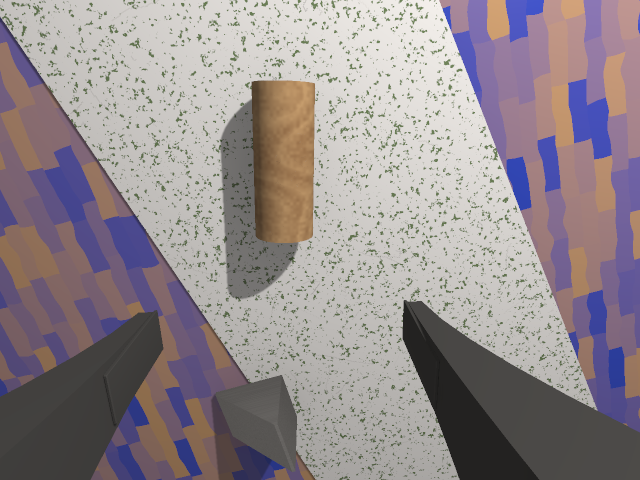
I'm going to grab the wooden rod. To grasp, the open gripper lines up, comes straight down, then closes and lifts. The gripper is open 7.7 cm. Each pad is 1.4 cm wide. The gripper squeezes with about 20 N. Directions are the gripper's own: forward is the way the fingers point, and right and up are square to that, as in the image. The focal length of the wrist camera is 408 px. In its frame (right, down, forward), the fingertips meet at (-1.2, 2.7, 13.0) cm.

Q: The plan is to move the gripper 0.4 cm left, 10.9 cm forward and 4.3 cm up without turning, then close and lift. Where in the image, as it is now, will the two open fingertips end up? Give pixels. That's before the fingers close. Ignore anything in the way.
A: (211, 159) and (353, 154)

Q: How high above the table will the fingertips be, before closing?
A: 1.6 cm

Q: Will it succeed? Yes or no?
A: Yes
